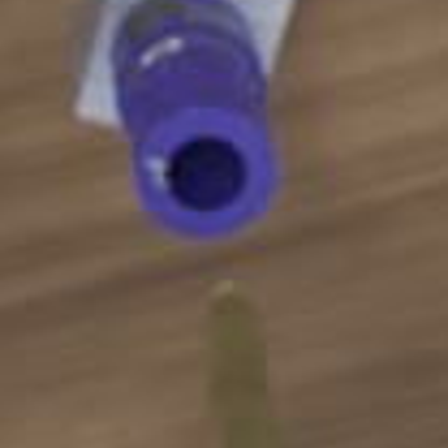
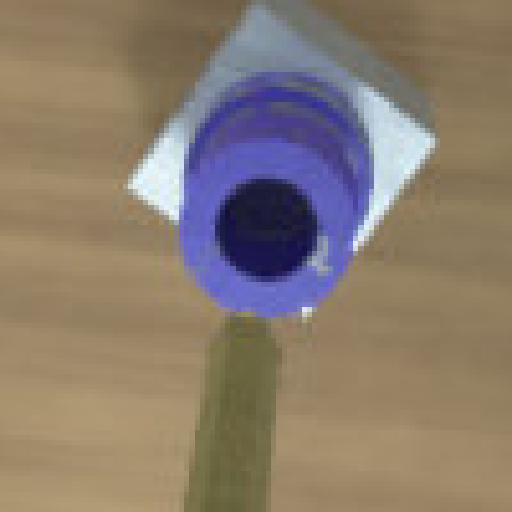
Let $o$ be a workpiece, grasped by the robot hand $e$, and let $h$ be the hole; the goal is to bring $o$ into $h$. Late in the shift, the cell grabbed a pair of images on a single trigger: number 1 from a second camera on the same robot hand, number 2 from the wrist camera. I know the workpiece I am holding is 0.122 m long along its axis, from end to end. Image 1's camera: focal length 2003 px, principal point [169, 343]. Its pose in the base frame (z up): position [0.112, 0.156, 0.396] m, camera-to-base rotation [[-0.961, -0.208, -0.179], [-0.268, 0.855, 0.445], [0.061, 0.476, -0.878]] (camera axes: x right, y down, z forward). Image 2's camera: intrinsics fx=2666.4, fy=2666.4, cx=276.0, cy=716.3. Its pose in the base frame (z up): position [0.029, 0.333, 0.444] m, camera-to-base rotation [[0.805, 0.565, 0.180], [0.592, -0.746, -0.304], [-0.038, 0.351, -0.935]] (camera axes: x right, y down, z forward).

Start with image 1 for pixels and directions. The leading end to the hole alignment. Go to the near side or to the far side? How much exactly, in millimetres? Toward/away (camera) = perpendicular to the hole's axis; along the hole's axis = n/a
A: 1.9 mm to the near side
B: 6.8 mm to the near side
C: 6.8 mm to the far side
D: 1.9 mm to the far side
D
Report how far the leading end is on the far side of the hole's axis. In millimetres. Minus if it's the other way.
-1.9
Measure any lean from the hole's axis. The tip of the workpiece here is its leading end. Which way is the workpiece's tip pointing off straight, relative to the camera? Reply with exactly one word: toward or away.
away
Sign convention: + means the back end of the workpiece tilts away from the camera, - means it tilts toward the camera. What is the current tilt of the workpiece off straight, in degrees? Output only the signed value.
-5
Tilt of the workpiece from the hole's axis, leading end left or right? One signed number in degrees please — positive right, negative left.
1
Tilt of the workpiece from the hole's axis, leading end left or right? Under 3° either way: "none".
none
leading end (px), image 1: [225, 279]
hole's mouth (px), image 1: [206, 174]
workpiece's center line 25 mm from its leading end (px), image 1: [234, 351]
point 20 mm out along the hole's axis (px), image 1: [216, 227]
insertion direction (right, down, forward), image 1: [-0.06, -0.48, 0.88]
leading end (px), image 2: [250, 312]
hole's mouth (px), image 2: [267, 229]
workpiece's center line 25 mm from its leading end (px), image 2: [241, 381]
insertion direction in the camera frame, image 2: [0.04, -0.35, 0.94]
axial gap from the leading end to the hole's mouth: 41.6 mm
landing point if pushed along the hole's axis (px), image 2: [265, 244]
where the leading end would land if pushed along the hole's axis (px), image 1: [203, 163]
